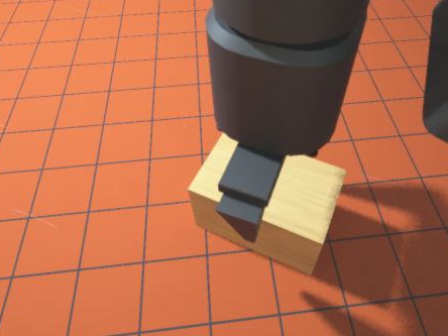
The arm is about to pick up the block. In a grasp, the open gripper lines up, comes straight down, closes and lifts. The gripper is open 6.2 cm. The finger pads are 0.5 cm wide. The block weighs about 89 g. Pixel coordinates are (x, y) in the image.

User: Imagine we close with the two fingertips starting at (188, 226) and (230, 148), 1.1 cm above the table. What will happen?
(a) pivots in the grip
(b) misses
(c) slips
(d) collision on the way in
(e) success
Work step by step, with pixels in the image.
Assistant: Way in: clear.
The fingers overlap it by 3.2 cm from their tips.
Width at the pads: 4.6 cm
Once gripped, the pads press on it head-on.
Weight: about 89 g
Center of mass: (267, 199), 3.7 cm horizontally from the middle of where it's gripped
The pads can hold that.
Answer: e
